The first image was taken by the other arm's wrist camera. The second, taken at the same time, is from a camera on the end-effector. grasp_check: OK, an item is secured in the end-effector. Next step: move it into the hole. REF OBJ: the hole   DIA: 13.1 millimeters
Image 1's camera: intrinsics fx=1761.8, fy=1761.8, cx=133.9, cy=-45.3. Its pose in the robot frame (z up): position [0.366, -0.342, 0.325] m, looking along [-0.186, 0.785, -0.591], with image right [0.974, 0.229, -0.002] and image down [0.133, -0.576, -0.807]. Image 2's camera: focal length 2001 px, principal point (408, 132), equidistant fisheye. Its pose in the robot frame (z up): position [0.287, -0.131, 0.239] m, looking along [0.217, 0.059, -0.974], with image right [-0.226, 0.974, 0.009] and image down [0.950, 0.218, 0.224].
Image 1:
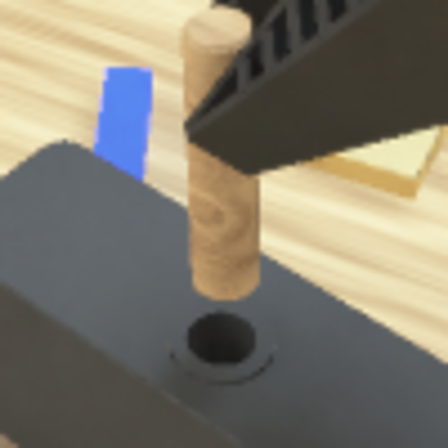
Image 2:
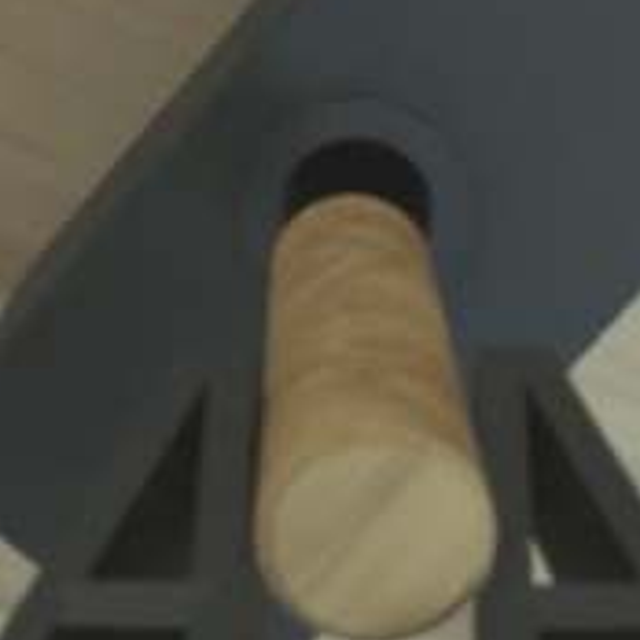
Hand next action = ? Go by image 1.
Tilt the item's back end 3° right and 2° to the near side, pivoting on its leading end. Then guide it straight in.
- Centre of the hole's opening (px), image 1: (221, 338)
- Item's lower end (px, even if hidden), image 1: (226, 279)
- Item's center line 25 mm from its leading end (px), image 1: (223, 174)
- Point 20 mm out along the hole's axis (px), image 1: (224, 262)
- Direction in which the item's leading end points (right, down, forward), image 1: [0.05, 0.83, 0.56]
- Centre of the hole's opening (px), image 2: (356, 212)
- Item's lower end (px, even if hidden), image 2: (350, 269)
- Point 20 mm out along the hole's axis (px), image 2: (352, 281)
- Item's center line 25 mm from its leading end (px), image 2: (359, 363)
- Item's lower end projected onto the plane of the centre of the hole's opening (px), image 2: (354, 215)
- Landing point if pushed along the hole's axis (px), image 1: (223, 339)
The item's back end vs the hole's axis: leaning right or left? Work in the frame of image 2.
Right
